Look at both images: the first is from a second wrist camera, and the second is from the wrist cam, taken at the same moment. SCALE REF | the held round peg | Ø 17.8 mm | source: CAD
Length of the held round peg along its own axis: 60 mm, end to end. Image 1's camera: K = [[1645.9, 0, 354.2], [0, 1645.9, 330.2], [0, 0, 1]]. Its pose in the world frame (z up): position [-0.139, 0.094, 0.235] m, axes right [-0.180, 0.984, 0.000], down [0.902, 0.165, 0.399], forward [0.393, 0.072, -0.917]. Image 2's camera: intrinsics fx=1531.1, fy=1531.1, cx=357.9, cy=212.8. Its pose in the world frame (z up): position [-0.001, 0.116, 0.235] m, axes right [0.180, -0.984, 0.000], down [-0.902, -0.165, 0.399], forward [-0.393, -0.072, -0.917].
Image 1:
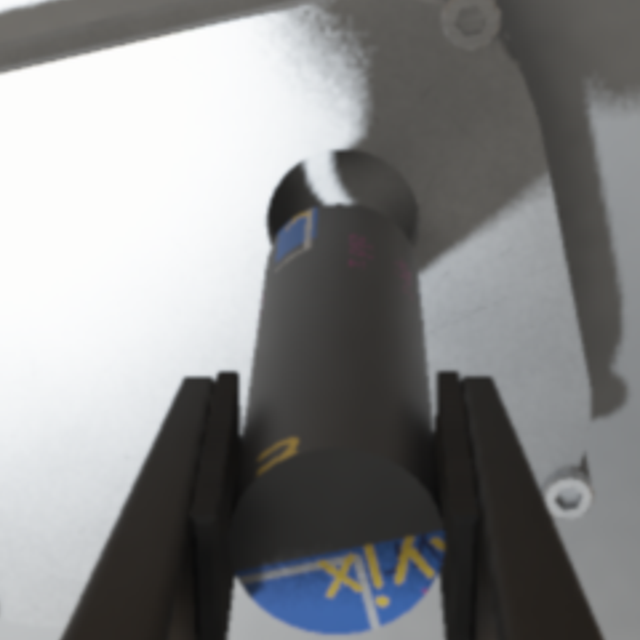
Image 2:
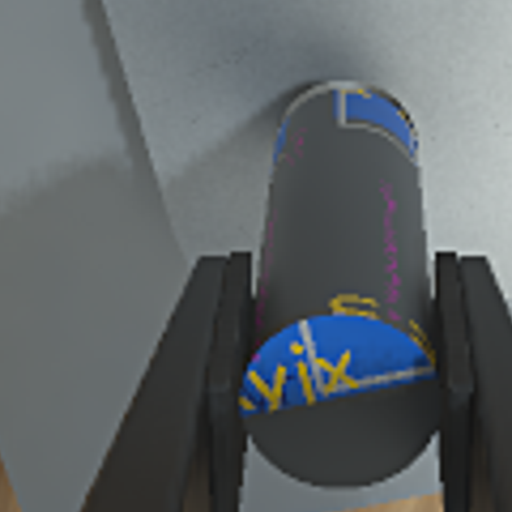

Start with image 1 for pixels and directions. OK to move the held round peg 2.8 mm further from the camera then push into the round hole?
Not yet. That move goes the wrong way. Move the held round peg 2.8 mm nearer to the camera. Then guide it straight in.
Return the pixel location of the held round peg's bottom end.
(341, 276)
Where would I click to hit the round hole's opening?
(342, 222)
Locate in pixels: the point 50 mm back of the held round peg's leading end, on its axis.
(337, 486)
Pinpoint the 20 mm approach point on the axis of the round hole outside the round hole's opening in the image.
(341, 284)
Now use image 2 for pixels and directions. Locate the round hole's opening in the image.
(346, 147)
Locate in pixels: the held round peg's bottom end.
(346, 156)
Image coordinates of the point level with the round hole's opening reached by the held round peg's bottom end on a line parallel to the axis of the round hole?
(346, 127)
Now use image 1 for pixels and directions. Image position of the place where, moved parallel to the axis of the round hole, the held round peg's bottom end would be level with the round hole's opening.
(342, 244)
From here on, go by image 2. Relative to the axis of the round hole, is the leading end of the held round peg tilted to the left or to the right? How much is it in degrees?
0°
